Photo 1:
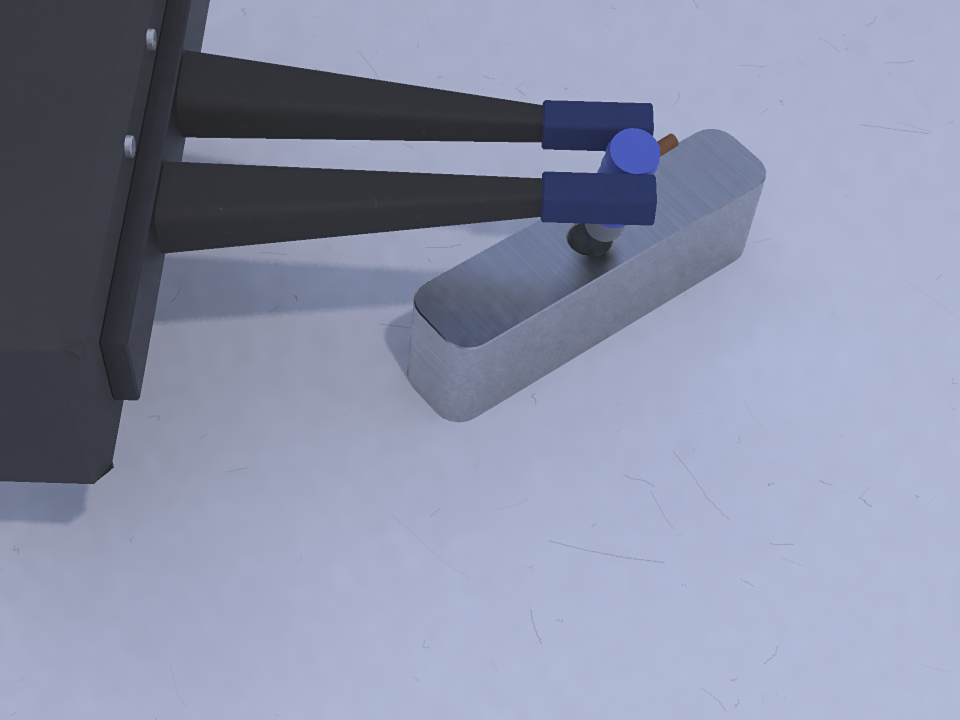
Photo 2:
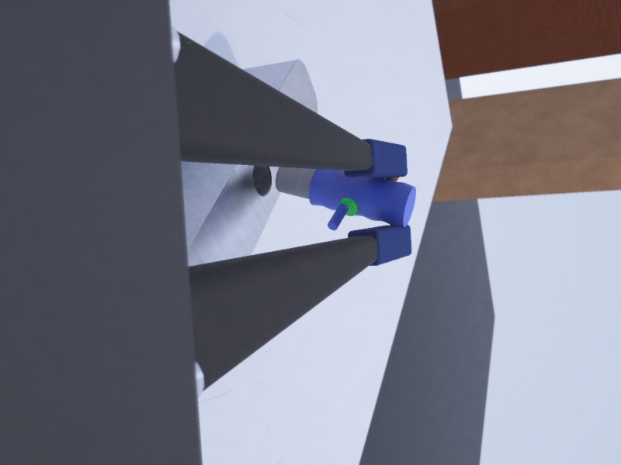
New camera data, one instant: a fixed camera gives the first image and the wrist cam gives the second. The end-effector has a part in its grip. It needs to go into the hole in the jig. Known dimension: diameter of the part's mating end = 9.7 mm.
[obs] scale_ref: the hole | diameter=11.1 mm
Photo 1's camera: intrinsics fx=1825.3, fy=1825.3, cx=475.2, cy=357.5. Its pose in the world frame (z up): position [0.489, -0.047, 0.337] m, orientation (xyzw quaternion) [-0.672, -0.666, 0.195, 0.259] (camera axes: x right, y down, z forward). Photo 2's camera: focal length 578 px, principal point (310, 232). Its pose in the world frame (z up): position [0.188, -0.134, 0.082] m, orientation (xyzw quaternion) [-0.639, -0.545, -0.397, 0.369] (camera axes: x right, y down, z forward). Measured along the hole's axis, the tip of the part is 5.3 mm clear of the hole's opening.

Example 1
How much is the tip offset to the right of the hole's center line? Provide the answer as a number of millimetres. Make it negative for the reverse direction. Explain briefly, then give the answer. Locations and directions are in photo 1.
Tip at (603, 224), hole at (589, 238)
Gap along the axis ≈ 5.3 mm
Pushed straight in, it lands at (600, 238)
Its miss has a component of 11.2 px to the right
Scale that way ≈ 4.0 px/mm
Offset = 11.2 / 4.0 = 2.8 mm
Answer: +2.8
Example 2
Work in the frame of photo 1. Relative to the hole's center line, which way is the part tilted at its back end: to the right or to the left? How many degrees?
Right, 5 degrees
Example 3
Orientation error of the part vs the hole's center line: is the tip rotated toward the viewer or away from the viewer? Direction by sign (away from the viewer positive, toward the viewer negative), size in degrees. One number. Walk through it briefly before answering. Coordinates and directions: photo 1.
Tip at (603, 224)
30 mm back along its center line: (626, 170)
If it were straight, that would be at (621, 139)
The difference has a component of 25.6 px toward the viewer
At about 3.05 px/mm, that's 25.6 / 3.05 = 8.4 mm
Its back end leans asin(8.4 / 30) = 16° that way, so its tip points away from the viewer
Answer: +16
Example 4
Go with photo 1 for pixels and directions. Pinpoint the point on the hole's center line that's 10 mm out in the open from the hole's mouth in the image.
(594, 211)
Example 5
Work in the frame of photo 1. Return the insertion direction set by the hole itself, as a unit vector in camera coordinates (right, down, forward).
[-0.08, 0.61, 0.79]
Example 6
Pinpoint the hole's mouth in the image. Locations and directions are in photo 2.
(262, 177)
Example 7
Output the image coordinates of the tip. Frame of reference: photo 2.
(282, 176)
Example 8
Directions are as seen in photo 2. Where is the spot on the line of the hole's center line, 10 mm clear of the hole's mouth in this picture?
(292, 175)
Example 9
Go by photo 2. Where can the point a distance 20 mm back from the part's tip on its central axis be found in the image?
(343, 190)
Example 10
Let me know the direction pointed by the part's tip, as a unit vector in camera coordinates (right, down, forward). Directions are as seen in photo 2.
[-0.91, -0.25, 0.35]
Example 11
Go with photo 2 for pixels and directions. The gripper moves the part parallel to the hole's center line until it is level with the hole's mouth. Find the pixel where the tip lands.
(267, 177)
